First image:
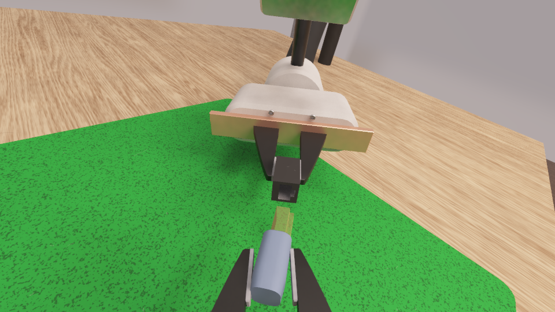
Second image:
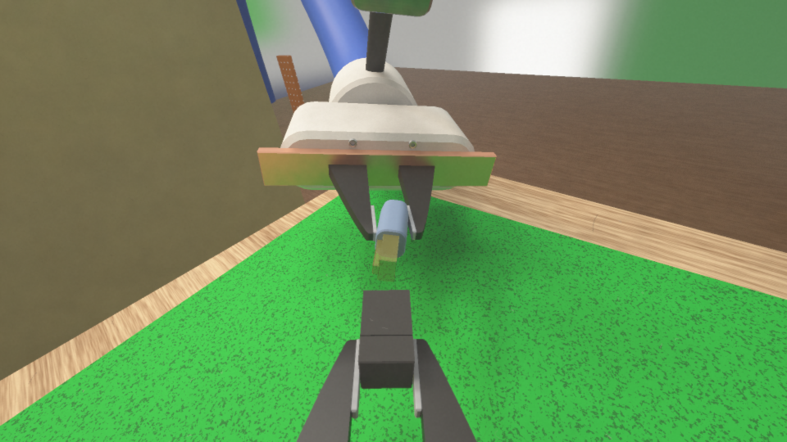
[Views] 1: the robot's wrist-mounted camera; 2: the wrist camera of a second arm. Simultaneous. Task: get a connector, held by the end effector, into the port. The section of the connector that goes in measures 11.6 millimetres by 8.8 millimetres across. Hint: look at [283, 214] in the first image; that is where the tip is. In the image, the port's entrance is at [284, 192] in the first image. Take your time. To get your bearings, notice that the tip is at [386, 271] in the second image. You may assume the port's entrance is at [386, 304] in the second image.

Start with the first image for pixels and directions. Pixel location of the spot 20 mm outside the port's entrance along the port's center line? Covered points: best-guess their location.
[282, 221]
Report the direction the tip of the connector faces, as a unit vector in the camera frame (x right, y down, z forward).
[0.19, -0.57, 0.80]
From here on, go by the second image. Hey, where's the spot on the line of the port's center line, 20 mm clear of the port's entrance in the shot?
[386, 262]
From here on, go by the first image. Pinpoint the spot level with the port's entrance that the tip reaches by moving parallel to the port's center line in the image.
[284, 192]
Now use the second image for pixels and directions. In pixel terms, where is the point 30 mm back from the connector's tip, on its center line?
[393, 223]
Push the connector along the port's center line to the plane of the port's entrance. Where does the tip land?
[386, 305]
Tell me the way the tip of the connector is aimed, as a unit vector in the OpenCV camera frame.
[-0.09, 0.61, -0.79]
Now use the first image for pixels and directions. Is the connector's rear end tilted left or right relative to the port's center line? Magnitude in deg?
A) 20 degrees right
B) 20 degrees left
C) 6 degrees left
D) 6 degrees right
C
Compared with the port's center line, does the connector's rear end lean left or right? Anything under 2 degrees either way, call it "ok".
Left
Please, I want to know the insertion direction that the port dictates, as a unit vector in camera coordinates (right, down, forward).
[0.09, -0.58, 0.81]
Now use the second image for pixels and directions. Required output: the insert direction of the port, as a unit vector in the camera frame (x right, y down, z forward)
[0.02, 0.62, -0.79]
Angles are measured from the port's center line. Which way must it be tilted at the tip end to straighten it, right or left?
right
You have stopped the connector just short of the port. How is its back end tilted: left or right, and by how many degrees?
Right, 6°
